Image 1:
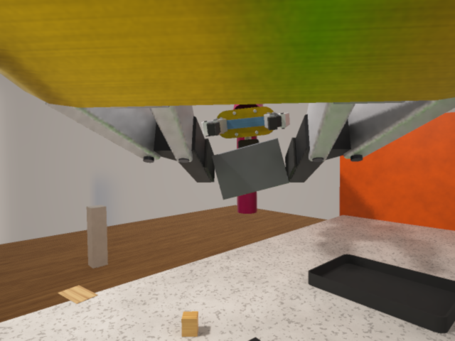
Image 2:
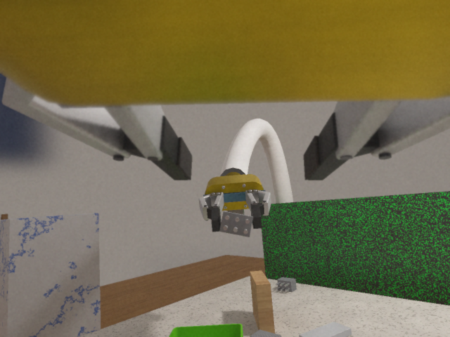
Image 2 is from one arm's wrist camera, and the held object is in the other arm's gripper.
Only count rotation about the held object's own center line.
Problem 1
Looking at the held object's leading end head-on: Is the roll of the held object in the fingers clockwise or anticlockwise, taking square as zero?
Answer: Clockwise
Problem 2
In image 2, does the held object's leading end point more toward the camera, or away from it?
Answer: Toward
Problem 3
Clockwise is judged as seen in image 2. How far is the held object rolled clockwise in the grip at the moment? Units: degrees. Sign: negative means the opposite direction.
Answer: 15
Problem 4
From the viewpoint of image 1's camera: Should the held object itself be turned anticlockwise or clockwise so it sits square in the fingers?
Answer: Clockwise
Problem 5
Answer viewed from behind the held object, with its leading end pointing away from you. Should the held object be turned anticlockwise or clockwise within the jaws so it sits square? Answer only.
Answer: Clockwise
